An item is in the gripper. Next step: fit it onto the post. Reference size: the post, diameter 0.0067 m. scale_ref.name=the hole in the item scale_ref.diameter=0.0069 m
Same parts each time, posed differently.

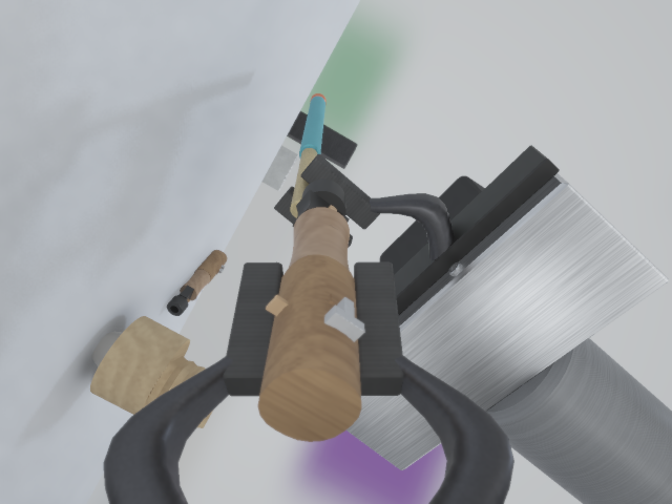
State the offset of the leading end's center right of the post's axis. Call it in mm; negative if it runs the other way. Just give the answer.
7

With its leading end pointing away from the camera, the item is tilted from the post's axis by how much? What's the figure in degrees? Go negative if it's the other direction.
0.4

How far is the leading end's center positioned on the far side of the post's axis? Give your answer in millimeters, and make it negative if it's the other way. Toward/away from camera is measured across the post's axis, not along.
-5
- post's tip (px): [300, 210]
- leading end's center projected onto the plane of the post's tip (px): [323, 198]
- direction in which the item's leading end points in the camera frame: [-0.01, -0.49, 0.87]

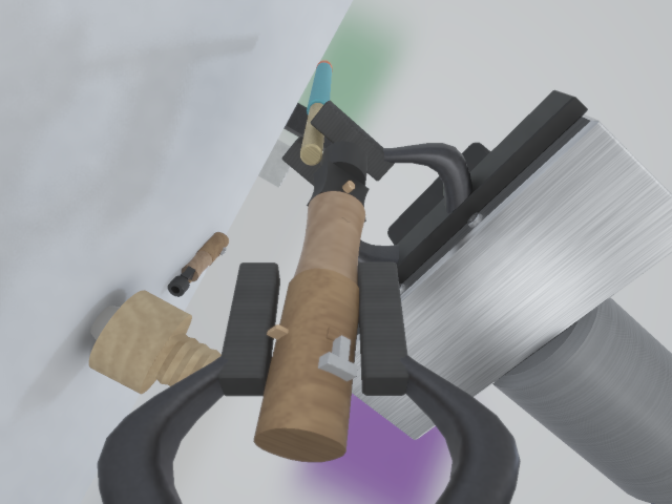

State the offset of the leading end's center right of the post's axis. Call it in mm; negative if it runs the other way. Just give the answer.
10

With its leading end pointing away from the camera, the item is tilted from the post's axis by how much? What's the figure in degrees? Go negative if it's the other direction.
-18.4
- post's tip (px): [311, 155]
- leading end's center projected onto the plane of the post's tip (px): [344, 157]
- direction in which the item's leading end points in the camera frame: [0.10, -0.74, 0.67]

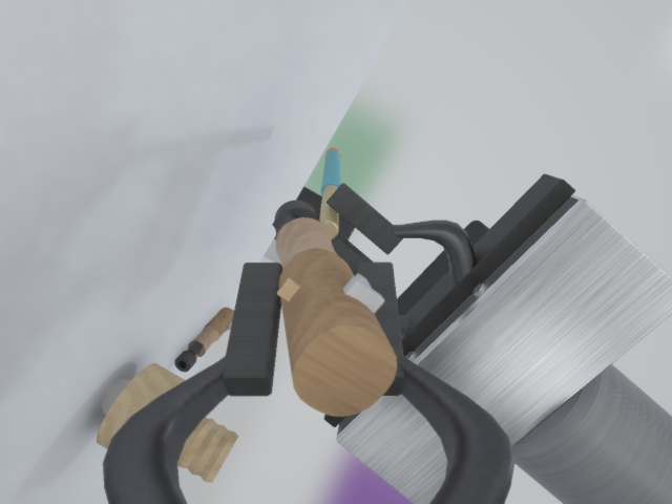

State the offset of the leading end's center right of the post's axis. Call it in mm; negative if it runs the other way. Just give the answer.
-11

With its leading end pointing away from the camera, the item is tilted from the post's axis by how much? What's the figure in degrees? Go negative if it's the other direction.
2.2

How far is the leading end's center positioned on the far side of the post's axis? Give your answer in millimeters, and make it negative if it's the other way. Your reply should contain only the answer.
-3
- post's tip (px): [328, 230]
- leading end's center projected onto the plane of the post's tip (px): [296, 217]
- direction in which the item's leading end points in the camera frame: [-0.18, -0.34, 0.92]

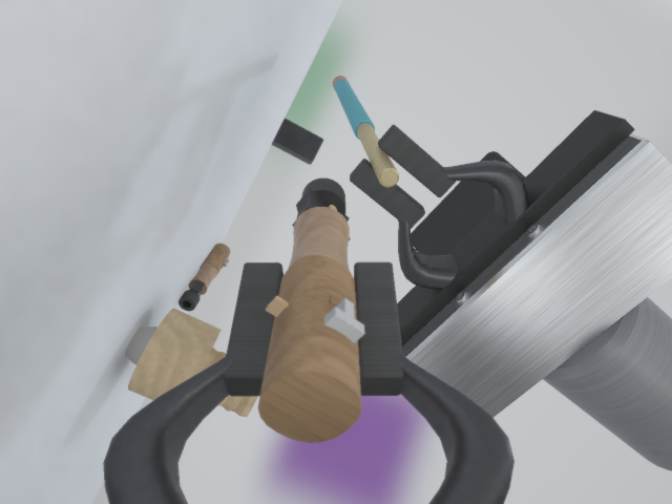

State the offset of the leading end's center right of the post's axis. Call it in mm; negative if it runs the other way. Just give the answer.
-21

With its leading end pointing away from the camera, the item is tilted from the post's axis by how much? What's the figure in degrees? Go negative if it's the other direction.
2.0
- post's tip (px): [389, 178]
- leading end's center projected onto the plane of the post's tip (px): [322, 192]
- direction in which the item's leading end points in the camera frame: [-0.01, -0.50, 0.87]

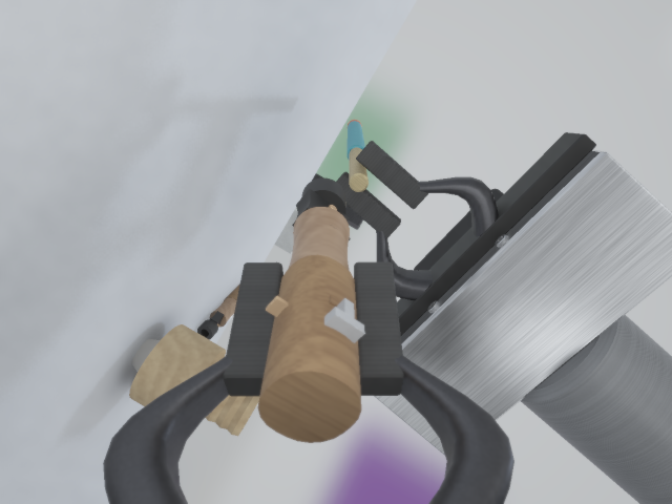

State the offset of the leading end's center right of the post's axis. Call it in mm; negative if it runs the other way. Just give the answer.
-11

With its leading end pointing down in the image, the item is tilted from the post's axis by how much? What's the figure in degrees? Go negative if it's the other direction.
-8.4

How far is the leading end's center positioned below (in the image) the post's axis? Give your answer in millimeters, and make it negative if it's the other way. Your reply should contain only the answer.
0
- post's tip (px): [358, 183]
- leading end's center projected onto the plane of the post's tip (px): [326, 183]
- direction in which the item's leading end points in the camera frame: [-0.01, -0.50, 0.87]

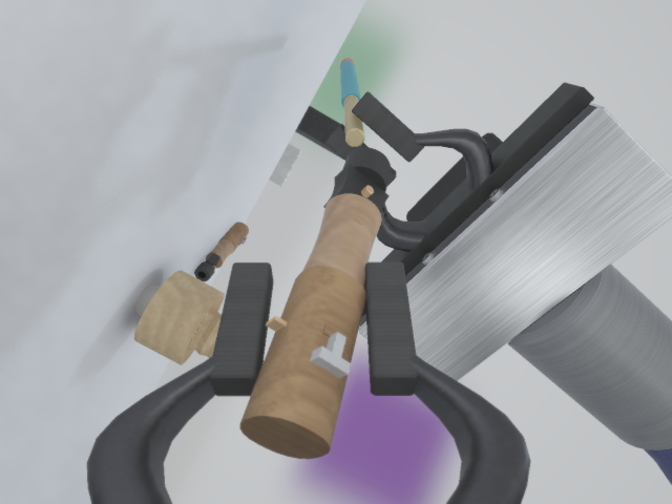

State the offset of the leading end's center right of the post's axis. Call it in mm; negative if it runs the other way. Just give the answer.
3

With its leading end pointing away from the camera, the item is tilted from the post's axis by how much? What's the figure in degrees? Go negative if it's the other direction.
-13.6

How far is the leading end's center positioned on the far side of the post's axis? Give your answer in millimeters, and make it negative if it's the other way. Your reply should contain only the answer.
1
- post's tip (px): [355, 138]
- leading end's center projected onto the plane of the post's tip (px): [363, 139]
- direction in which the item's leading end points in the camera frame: [0.22, -0.70, 0.68]
